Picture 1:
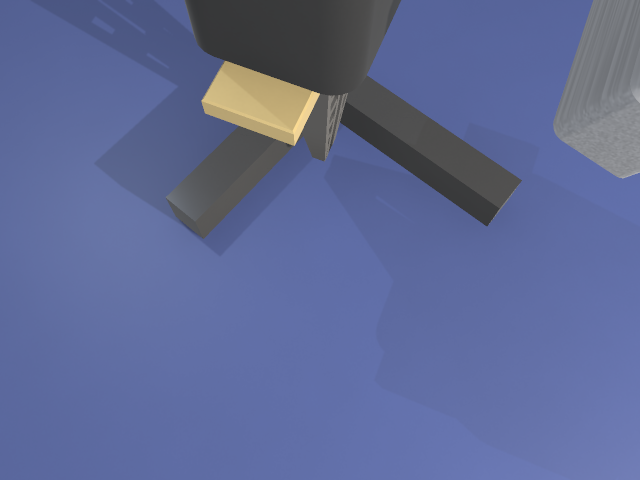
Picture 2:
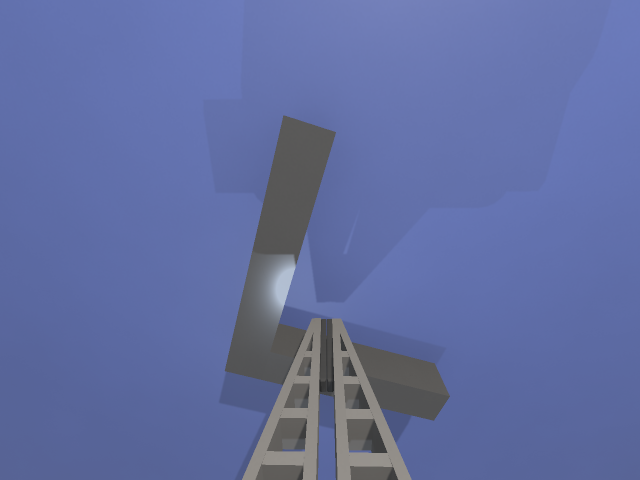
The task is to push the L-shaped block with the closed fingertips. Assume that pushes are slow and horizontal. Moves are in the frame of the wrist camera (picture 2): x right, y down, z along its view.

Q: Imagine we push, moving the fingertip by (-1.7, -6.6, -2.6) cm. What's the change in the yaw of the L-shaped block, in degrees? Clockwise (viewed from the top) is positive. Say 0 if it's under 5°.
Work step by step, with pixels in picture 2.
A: The push goes from (326, 323) to (274, 131).
In picture 2, it goes mostly up.
The center of mass is at (312, 313).
The push's line passes right of the center of mass.
Pushing up, right of the center of mass, turns it counterclockwise.
Answer: -14

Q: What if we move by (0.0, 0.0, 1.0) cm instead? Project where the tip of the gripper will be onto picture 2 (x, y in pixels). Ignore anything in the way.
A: (326, 316)
